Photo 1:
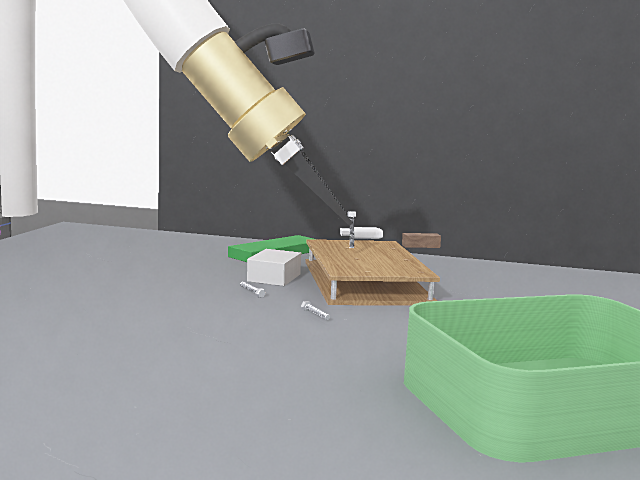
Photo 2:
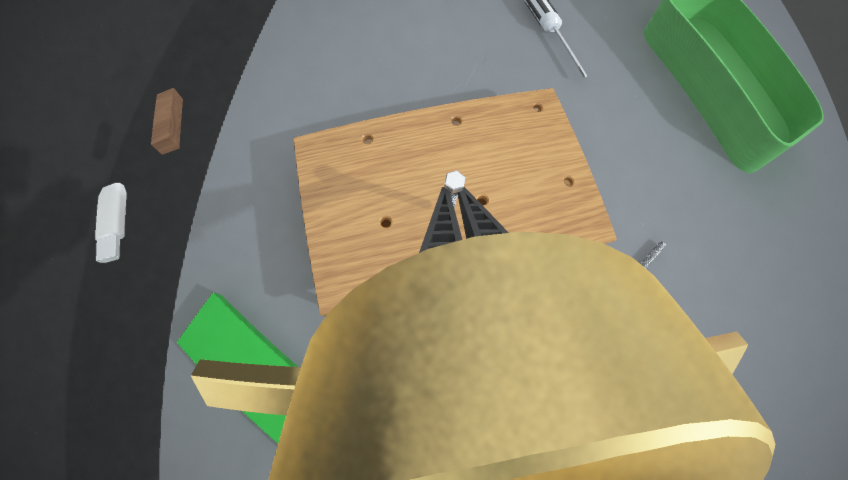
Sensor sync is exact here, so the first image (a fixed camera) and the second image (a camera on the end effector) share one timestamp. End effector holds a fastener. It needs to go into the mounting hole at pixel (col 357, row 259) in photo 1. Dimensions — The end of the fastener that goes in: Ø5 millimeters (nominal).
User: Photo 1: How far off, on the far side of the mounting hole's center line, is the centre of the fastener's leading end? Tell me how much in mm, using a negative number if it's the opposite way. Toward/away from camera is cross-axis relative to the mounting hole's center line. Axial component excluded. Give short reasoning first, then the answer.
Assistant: Photo 1: tip at (351,247), mounting hole at (357,259)
Photo 2: tip at (449,206), mounting hole at (482,200)
Let g be the gap along the axis, d the offset away from photo 1's camera, and s the offset to the right in photo 1
s ≈ -6.0 mm
In photo 1 it looks 10.9 mm out along the axis: 0.98 g + 0.22 d = 10.9
In photo 2 it looks -13.6 mm across the axis (right is positive): -0.9 d - 0.43 s = -13.6
Solving: g = 7.1 mm, d = 18.0 mm
So: 18.0
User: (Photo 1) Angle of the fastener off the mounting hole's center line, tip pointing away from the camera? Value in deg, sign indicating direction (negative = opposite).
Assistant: -1
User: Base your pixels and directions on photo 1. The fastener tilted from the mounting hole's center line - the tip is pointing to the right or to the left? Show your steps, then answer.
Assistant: Tip at (351,247)
30 mm back along its center line: (351,218)
If it were straight, that would be at (353,218)
The difference has a component of 2.0 px to the left
At about 1.0 px/mm, that's 2.0 / 1.0 = 2.0 mm
Its rear end leans asin(2.0 / 30) = 4° that way, so its tip points to the right
So: right
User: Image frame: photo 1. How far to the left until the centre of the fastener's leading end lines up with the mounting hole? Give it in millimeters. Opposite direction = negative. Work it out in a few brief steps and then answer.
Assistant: Tip at (351,247), mounting hole at (357,259)
Gap along the axis ≈ 7.1 mm
Pushed straight in, it lands at (351,254)
Its miss has a component of 6.1 px to the left
Scale that way ≈ 1.01 px/mm
Offset = 6.1 / 1.01 = 6.0 mm
So: -6.0
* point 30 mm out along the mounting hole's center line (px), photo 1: (359,229)
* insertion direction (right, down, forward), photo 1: [-0.05, 0.98, 0.20]
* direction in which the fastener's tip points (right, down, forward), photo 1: [0.01, 0.98, 0.18]
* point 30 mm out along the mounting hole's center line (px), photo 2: (492,174)
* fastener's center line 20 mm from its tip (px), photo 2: (452,193)
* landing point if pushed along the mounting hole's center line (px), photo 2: (448,211)
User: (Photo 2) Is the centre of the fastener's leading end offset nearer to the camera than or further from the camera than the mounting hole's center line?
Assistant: nearer
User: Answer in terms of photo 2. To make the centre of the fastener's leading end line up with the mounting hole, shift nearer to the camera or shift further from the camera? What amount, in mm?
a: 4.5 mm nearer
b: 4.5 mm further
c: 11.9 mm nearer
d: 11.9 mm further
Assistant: d
